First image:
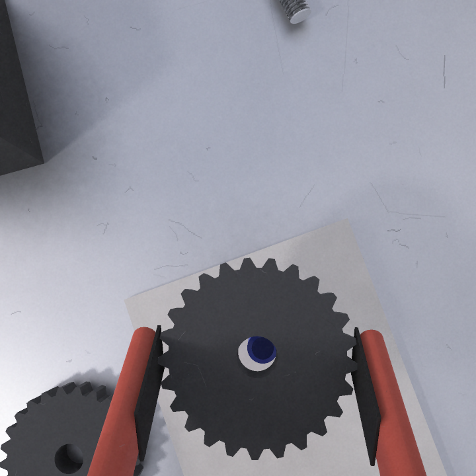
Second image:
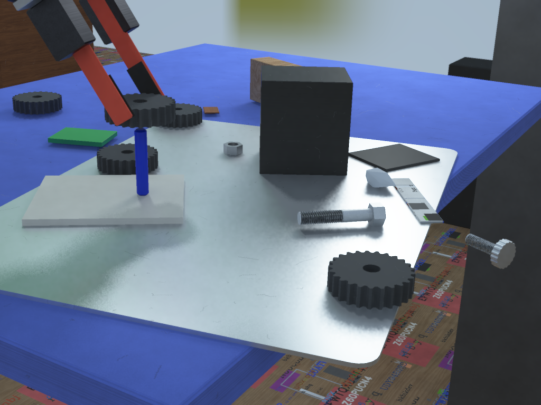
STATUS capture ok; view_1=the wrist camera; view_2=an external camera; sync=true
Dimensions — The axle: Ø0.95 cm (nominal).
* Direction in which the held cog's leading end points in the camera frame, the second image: [-0.03, 0.93, 0.36]
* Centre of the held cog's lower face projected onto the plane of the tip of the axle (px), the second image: (141, 128)
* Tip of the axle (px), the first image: (262, 348)
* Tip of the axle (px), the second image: (140, 129)
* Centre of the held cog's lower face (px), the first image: (257, 351)
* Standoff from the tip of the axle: 7.6 mm
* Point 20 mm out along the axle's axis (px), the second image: (139, 103)
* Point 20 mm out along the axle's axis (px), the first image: (263, 355)
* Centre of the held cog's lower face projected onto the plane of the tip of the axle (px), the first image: (257, 349)
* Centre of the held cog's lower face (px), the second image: (140, 118)
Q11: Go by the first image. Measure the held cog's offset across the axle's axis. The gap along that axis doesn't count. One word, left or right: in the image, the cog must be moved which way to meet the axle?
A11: right
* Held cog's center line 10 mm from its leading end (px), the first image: (257, 355)
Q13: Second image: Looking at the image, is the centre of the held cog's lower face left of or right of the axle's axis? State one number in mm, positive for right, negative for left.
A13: 0.5
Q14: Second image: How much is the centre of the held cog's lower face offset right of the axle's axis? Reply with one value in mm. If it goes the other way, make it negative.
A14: 0.5
